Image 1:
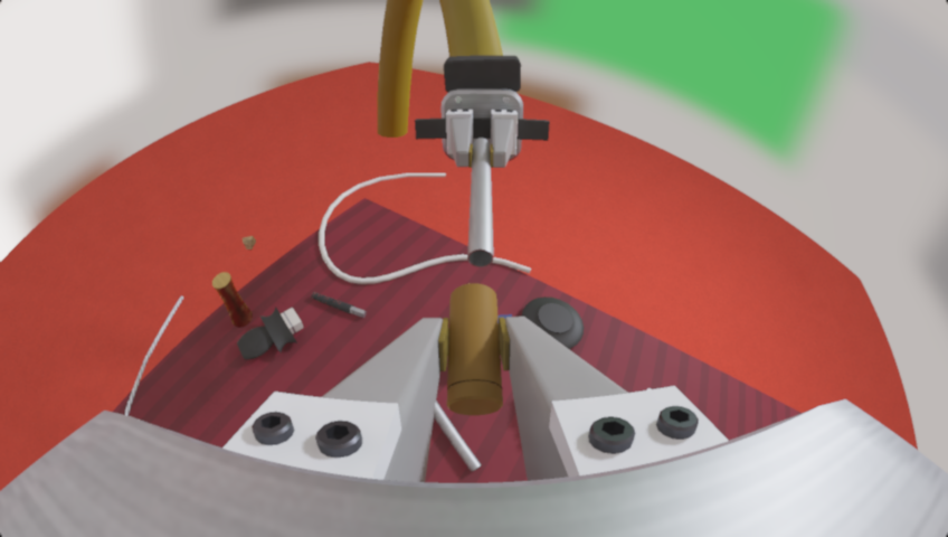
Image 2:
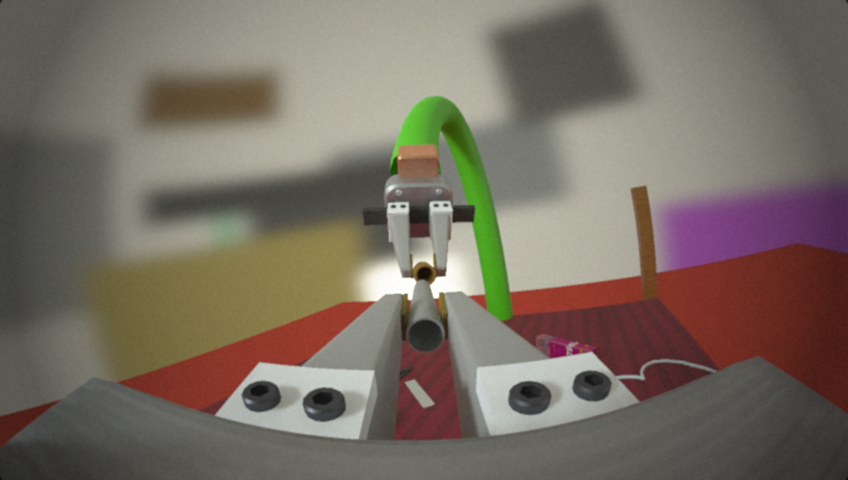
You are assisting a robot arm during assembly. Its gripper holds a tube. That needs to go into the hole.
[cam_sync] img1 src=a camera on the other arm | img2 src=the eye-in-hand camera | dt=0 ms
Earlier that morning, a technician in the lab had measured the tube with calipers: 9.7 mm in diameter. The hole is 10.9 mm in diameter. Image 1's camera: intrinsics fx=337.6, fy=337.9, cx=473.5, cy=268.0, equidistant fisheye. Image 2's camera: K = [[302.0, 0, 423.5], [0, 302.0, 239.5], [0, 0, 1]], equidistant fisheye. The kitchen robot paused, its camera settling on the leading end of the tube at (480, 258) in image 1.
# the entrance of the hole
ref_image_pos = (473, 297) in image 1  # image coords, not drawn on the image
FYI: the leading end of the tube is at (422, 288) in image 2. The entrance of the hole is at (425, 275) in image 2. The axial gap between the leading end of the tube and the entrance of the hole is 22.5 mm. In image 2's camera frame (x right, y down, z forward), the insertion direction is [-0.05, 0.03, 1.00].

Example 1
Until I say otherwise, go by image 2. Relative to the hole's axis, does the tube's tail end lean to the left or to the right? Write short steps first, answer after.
Tip at (422, 288)
50 mm back along its center line: (423, 305)
If it were straight, that would be at (427, 305)
The difference has a component of 4.1 px to the left
At about 2.6 px/mm, that's 4.1 / 2.6 = 1.6 mm
Its tail end leans asin(1.6 / 50) = 2° that way, so its tip points to the right
=> left
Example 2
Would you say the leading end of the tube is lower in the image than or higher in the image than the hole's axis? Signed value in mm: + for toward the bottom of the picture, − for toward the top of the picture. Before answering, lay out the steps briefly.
Tip at (422, 288), hole at (425, 275)
Gap along the axis ≈ 22.5 mm
Pushed straight in, it lands at (420, 284)
Its miss has a component of 9.2 px toward the bottom of the picture
Scale that way ≈ 1.6 px/mm
Offset = 9.2 / 1.6 = 5.7 mm
=> +5.7
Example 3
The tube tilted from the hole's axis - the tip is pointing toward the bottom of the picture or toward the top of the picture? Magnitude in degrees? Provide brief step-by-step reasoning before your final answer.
Tip at (422, 288)
50 mm back along its center line: (423, 305)
If it were straight, that would be at (427, 305)
The difference has a component of 0.2 px toward the bottom of the picture
At about 2.54 px/mm, that's 0.2 / 2.54 = 0.1 mm
Its tail end leans asin(0.1 / 50) = 0° that way
=> 0 degrees
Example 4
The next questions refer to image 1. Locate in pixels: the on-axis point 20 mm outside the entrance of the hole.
(472, 252)
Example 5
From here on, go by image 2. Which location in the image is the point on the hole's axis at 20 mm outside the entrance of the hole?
(426, 278)
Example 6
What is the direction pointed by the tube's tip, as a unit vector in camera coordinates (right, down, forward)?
[-0.01, 0.03, 1.00]
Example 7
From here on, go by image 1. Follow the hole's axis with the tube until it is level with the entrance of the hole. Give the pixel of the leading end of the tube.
(482, 307)
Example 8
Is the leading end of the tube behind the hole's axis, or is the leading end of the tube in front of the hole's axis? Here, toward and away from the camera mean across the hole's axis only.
behind
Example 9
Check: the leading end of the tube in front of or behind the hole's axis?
behind
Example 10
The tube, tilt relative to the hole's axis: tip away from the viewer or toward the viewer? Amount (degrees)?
0 degrees
